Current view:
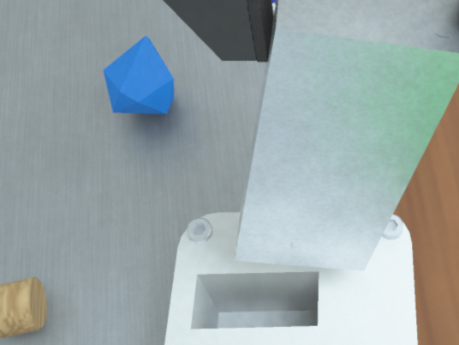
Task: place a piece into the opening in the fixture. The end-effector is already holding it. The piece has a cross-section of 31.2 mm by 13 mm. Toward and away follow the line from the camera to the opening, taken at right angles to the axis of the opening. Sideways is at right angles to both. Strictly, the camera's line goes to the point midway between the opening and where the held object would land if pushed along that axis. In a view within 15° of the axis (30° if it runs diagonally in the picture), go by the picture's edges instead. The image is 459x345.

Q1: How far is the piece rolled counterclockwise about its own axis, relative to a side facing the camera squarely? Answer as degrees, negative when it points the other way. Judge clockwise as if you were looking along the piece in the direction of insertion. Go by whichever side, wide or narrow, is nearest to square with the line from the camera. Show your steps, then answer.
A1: Across its lower end, its midline runs from (237, 235) to (364, 245)
Square to the camera, that would run from (241, 220) to (362, 260)
So it's rolled about 14° counterclockwise
Answer: 14
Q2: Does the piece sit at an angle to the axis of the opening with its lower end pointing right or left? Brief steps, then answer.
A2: Lower end at (301, 240)
50 mm back along its center line: (338, 126)
If it were straight, that would be at (282, 143)
The difference has a component of 59.0 px right
At about 5.24 px/mm, that's 59.0 / 5.24 = 11.3 mm
Its rear end leans asin(11.3 / 50) = 13° that way, so its lower end points left
Answer: Left
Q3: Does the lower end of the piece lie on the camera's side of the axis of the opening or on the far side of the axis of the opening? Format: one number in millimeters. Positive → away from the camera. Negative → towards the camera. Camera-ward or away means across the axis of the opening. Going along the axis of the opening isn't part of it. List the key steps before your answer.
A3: Lower end at (301, 240), opening at (256, 299)
Gap along the axis ≈ 18.7 mm
Pushed straight in, it lands at (306, 266)
Its miss has a component of 14.6 px away from the camera
Scale that way ≈ 3.75 px/mm
Offset = 14.6 / 3.75 = 3.9 mm
Answer: 3.9
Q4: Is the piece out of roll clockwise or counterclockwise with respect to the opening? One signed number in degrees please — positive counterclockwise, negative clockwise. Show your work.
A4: Across its lower end, its midline runs from (237, 235) to (364, 245)
Matched to the opening, that would run from (237, 236) to (363, 244)
So it's rolled about 1° clockwise
Answer: -1
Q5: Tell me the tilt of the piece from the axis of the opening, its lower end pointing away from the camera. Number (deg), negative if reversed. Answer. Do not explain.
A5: -1
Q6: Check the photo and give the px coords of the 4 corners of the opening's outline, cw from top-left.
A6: (197, 274), (318, 271), (317, 326), (190, 329)
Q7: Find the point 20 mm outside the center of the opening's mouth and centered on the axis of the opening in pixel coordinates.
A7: (245, 274)
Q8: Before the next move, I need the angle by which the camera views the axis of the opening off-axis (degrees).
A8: 18
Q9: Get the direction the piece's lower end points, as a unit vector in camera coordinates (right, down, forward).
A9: [-0.22, 0.64, 0.74]
